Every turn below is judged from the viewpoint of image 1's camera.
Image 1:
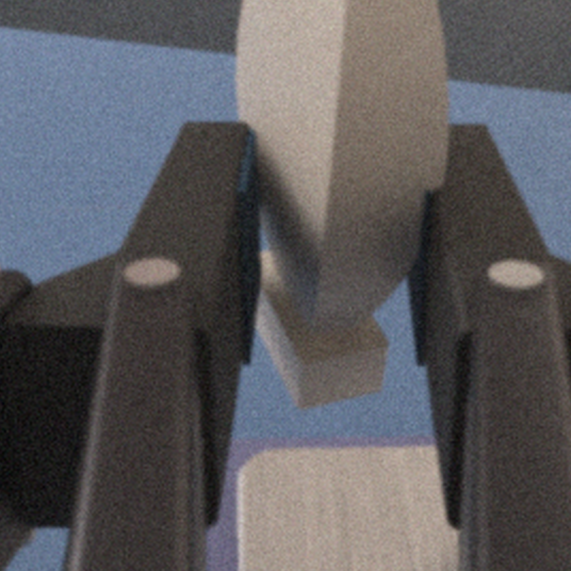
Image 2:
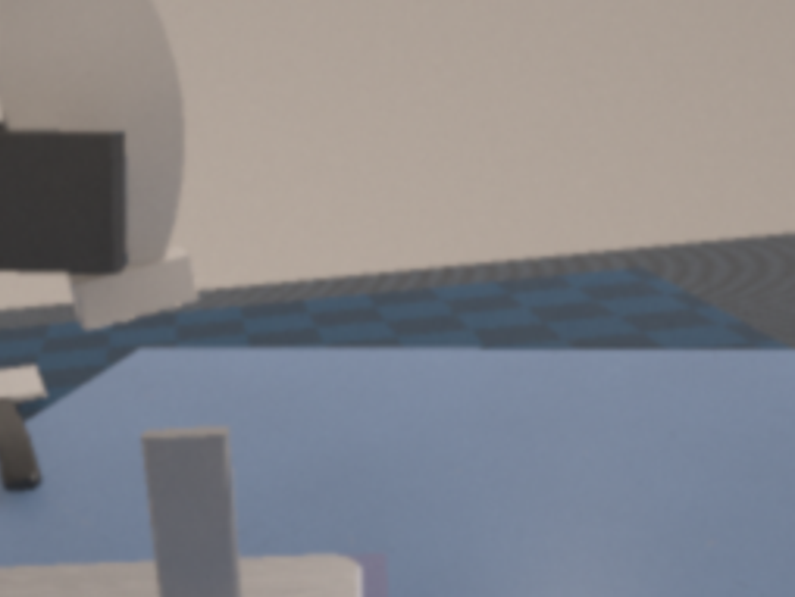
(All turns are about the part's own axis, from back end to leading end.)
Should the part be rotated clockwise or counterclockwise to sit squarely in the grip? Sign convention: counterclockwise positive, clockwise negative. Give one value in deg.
-22
